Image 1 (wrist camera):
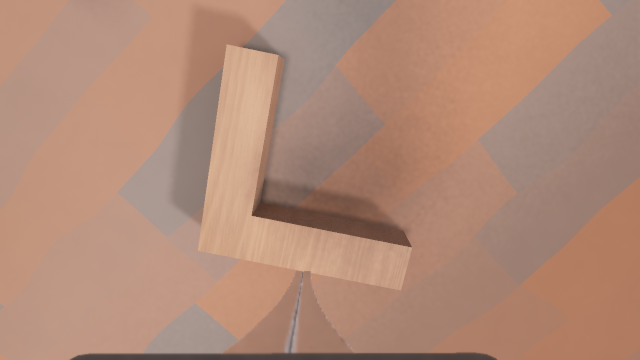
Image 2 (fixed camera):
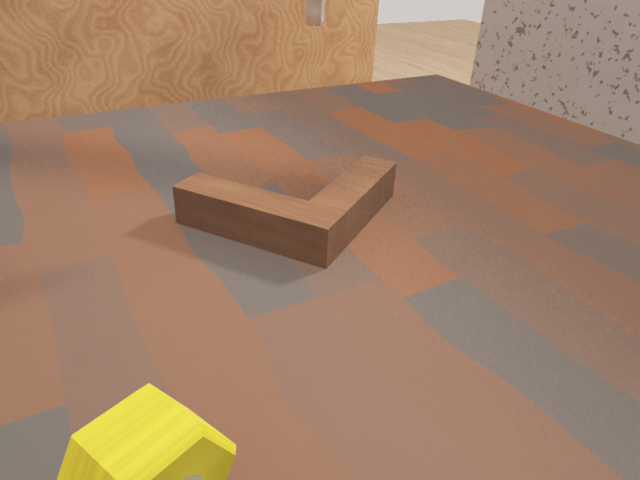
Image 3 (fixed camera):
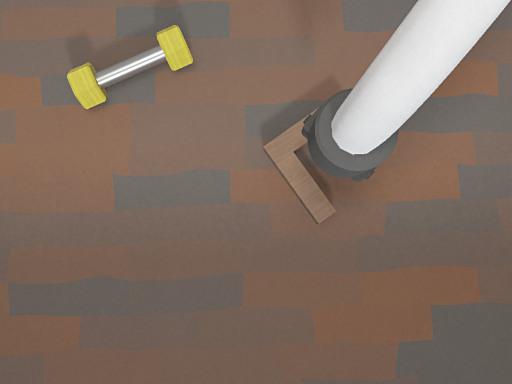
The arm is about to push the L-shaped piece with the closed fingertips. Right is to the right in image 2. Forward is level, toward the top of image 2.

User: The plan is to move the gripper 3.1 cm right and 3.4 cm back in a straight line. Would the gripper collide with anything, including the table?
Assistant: No
